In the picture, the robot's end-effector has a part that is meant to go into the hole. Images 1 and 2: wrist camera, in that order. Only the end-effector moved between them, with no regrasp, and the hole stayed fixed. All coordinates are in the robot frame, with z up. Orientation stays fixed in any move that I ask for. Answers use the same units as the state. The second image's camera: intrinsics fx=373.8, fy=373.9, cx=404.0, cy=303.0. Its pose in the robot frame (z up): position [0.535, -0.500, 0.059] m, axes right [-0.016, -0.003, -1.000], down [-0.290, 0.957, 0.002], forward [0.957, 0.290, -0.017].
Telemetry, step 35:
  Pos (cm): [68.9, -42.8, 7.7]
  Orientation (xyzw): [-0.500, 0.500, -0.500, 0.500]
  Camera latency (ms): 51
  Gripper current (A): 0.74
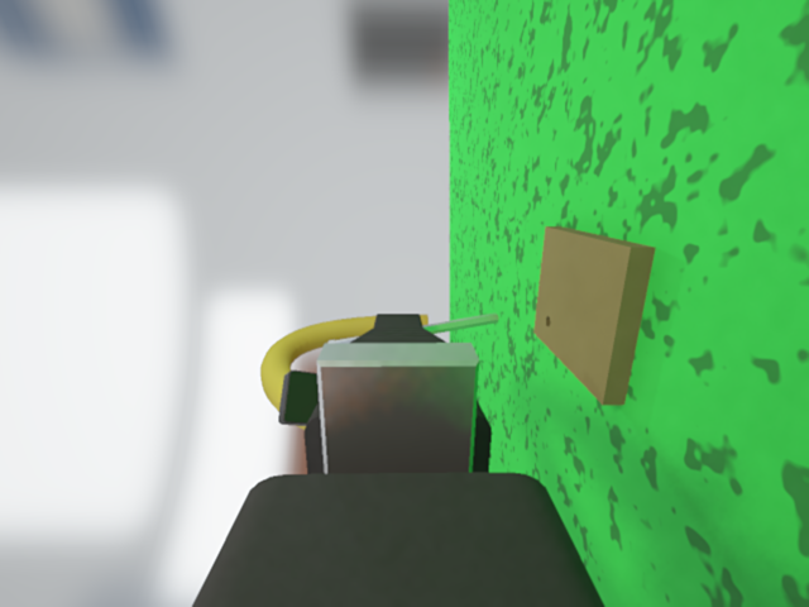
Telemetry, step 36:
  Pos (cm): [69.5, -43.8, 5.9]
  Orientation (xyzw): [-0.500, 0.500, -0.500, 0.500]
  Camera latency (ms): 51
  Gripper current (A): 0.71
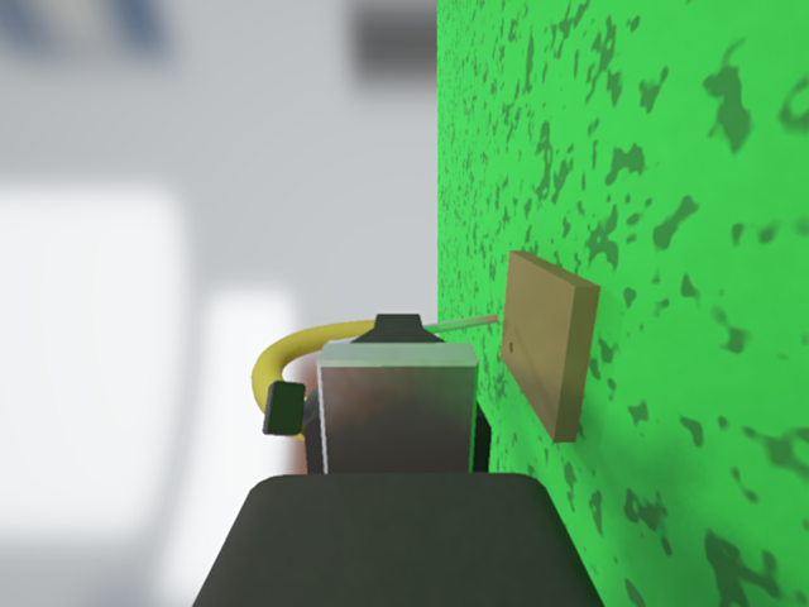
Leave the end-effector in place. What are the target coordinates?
[69.5, -43.8, 5.9]

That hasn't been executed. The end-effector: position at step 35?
[68.9, -42.8, 7.7]
